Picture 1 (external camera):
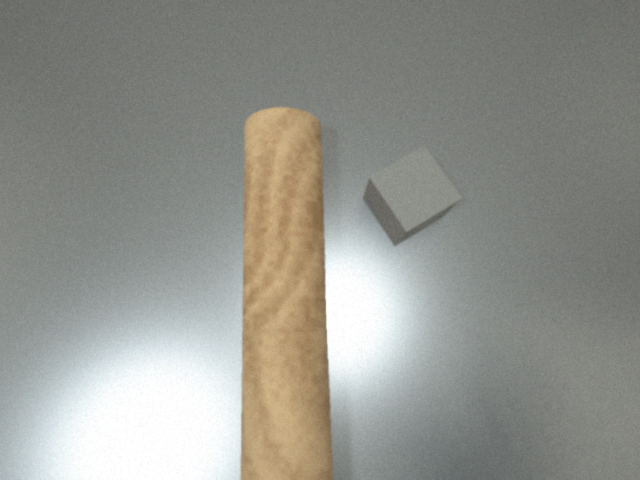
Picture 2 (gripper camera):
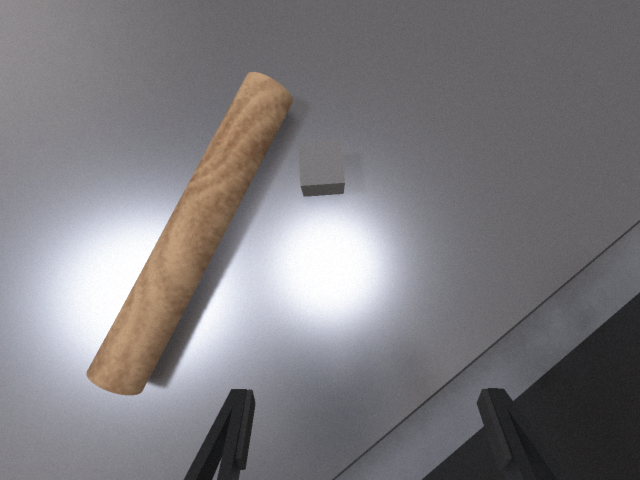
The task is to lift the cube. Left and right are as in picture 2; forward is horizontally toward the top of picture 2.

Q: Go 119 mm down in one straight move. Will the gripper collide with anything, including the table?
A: No
